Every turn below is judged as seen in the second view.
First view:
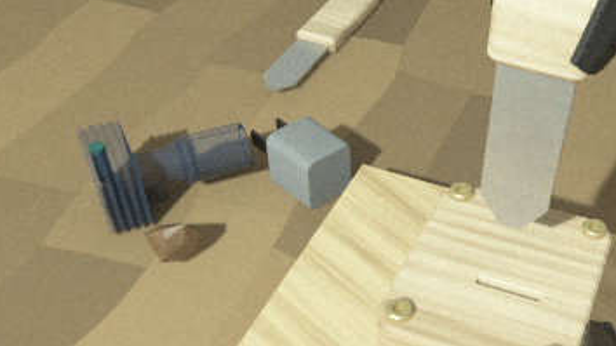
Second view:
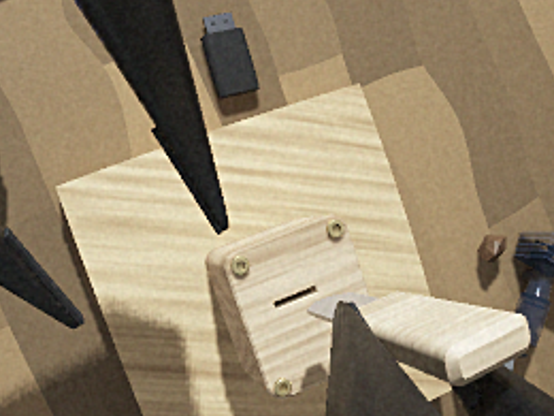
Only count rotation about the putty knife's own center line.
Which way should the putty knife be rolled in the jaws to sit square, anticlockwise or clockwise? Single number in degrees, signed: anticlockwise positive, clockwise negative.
-32
